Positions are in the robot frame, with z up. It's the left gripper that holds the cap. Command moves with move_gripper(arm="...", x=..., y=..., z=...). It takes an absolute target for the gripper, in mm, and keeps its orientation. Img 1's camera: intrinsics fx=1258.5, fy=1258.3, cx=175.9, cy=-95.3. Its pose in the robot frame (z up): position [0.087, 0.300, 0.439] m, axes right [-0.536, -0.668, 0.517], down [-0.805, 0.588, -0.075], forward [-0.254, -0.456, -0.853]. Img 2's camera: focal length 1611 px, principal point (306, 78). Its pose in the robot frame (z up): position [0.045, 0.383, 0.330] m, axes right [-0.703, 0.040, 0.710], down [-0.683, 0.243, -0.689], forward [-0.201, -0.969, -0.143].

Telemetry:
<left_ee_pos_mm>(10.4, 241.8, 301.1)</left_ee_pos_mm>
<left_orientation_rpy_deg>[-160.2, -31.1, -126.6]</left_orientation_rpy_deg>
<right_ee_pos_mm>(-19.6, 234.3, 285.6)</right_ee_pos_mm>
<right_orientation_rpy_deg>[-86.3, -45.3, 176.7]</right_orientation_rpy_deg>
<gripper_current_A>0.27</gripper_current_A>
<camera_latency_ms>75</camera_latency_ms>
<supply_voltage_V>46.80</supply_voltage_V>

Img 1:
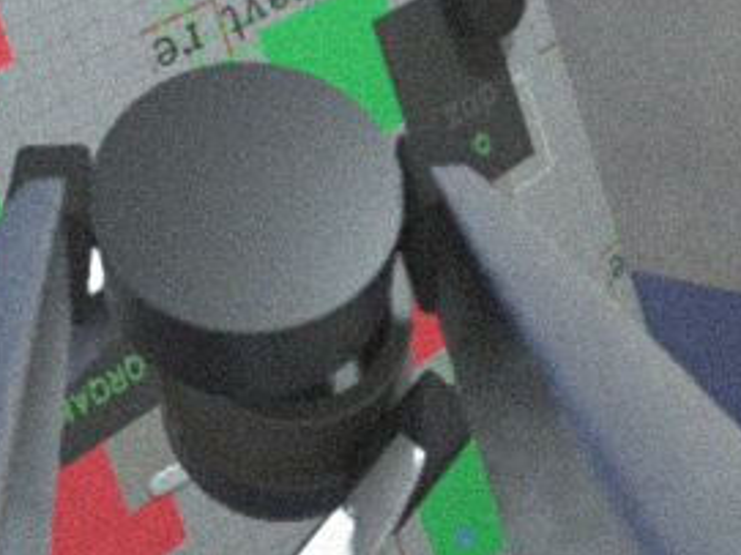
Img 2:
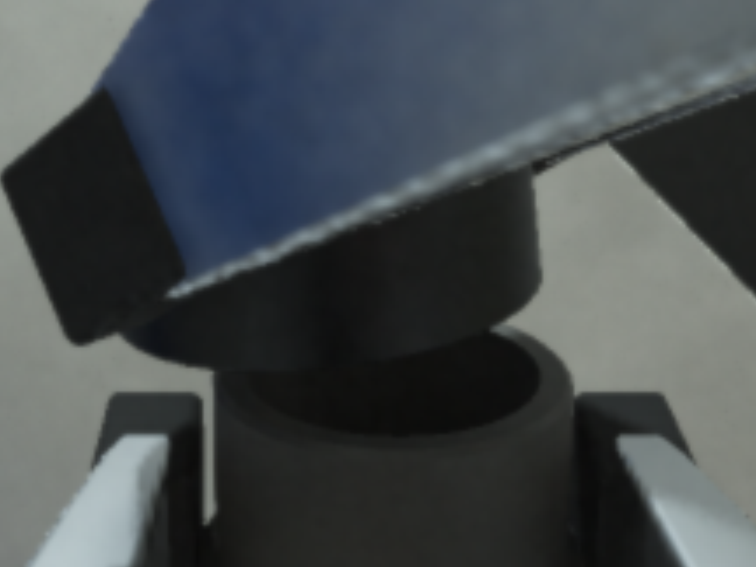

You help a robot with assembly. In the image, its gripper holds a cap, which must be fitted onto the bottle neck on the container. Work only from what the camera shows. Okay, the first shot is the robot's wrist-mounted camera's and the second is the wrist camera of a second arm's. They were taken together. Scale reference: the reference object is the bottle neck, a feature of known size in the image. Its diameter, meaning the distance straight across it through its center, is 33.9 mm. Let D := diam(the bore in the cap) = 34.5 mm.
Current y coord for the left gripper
241.8 mm
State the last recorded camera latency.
75 ms
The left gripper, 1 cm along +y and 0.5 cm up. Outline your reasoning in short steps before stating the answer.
Now at (10.4, 241.8, 301.1)
Move by (0.0, 10.0, 5.0)
x: 10.4 + 0.0 = 10.4
y: 241.8 + 10.0 = 251.8
z: 301.1 + 5.0 = 306.1
=> move_gripper(arm="left", x=10.4, y=251.8, z=306.1)
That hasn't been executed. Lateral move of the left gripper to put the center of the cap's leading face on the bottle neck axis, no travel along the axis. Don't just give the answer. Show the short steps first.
Now at (10.4, 241.8, 301.1)
Move by (-4.4, -2.5, 4.4)
x: 10.4 - 4.4 = 6.0
y: 241.8 - 2.5 = 239.3
z: 301.1 + 4.4 = 305.5
=> move_gripper(arm="left", x=6.0, y=239.3, z=305.5)
